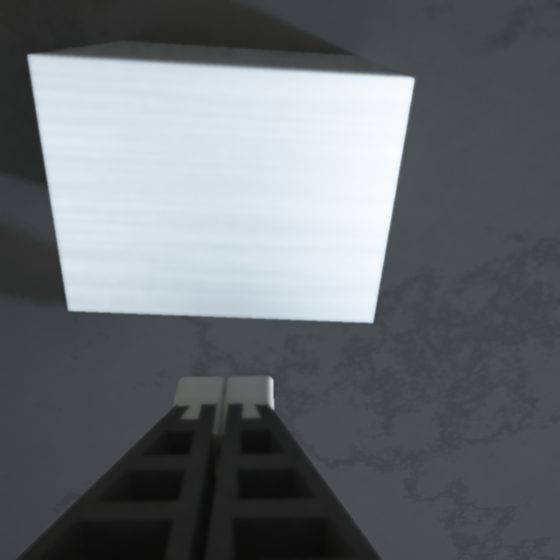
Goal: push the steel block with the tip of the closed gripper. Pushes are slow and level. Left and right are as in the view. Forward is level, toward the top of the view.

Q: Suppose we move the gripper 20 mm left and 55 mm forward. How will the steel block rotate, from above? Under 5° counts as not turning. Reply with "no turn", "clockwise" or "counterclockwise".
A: clockwise

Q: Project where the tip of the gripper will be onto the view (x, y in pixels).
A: (92, 144)
